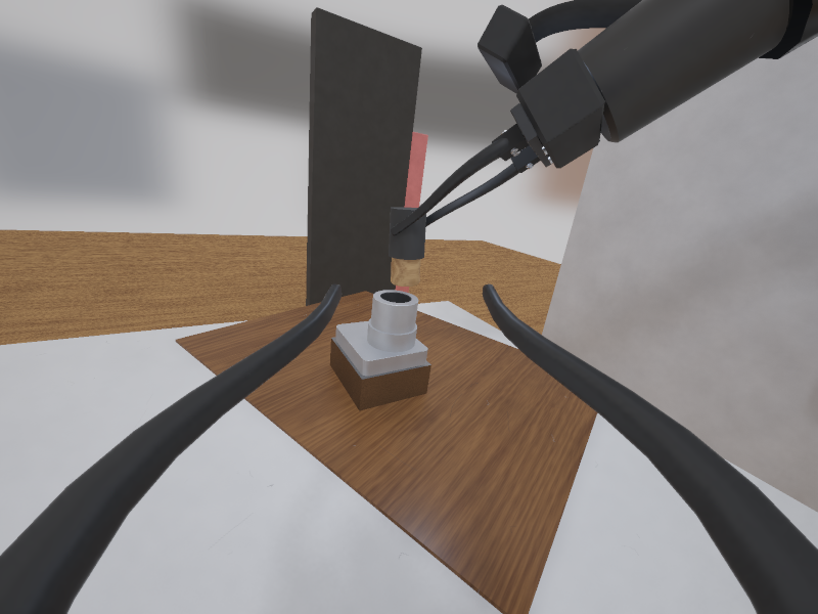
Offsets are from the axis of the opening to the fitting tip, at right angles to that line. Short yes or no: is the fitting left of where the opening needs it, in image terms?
No
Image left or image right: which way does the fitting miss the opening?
Image right
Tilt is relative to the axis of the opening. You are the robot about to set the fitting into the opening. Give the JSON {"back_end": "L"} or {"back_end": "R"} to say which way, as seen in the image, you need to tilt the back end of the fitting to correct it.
{"back_end": "R"}
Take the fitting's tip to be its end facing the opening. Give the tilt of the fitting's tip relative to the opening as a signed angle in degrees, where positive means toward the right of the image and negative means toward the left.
+4°
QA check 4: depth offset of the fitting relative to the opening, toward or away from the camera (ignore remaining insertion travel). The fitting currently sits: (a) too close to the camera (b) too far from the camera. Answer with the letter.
b
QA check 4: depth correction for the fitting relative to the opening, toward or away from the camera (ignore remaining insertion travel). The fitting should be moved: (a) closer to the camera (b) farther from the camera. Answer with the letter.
a
